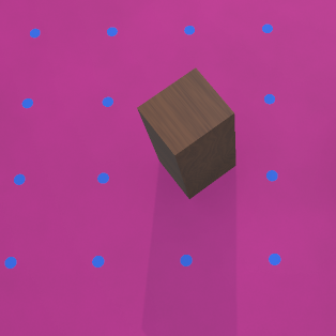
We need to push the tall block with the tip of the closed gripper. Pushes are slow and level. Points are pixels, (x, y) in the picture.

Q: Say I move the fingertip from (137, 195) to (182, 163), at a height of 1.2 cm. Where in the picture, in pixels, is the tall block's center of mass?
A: (192, 140)

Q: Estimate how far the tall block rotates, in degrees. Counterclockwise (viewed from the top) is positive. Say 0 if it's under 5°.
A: 0
